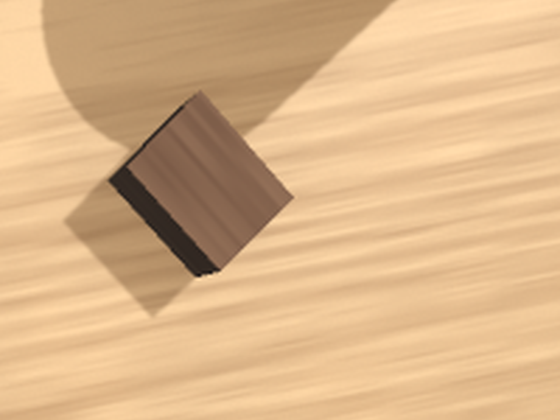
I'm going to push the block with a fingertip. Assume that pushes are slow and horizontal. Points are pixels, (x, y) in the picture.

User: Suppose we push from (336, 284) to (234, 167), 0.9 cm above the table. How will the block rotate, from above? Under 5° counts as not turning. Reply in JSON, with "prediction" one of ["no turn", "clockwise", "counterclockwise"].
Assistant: {"prediction": "counterclockwise"}
